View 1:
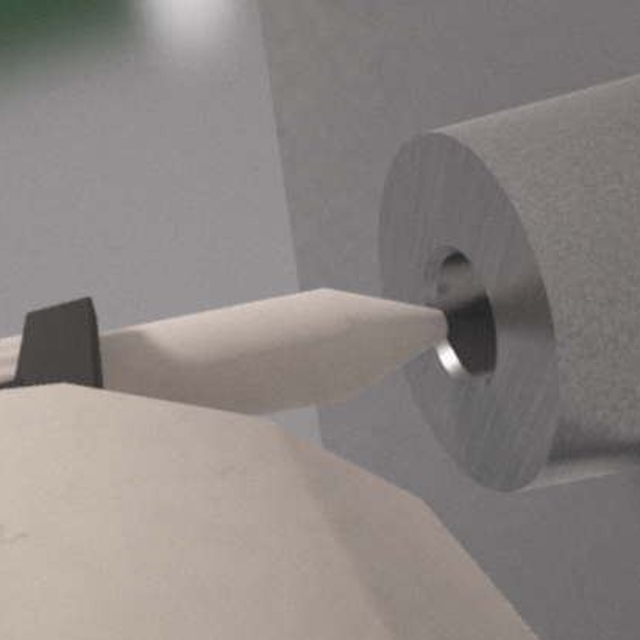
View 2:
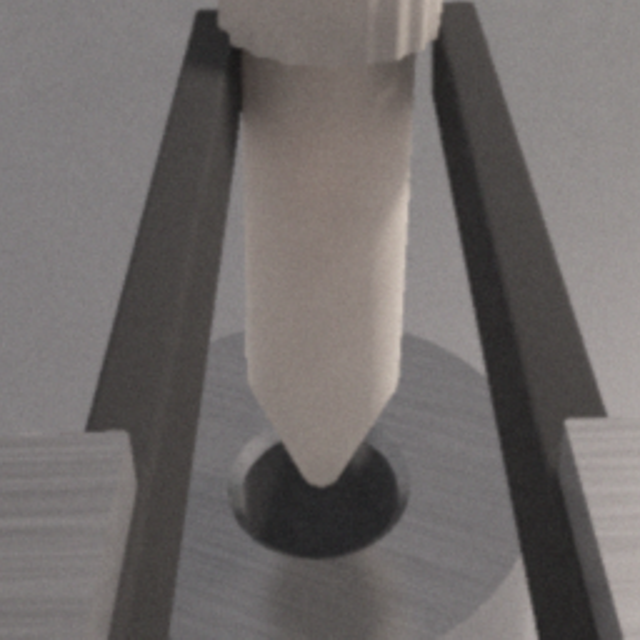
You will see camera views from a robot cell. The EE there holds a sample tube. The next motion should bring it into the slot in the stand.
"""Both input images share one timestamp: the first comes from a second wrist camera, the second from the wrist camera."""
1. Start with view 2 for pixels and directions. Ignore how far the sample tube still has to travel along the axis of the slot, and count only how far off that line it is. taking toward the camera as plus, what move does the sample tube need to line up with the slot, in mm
-1.6 mm
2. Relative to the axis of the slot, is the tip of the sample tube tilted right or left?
Left
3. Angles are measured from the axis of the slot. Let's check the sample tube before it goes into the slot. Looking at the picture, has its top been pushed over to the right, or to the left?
Right
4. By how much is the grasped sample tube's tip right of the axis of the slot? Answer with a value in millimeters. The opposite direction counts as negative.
0.4
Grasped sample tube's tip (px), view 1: (440, 324)
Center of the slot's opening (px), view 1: (456, 318)
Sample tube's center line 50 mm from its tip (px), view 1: (193, 370)
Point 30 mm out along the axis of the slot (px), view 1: (307, 352)
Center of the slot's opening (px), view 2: (319, 481)
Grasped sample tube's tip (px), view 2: (321, 471)
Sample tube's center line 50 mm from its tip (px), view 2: (325, 211)
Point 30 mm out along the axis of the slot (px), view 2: (313, 337)
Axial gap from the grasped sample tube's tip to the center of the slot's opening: 3.9 mm
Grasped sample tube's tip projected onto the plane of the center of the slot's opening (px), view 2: (321, 489)
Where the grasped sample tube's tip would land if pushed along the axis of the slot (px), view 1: (460, 319)
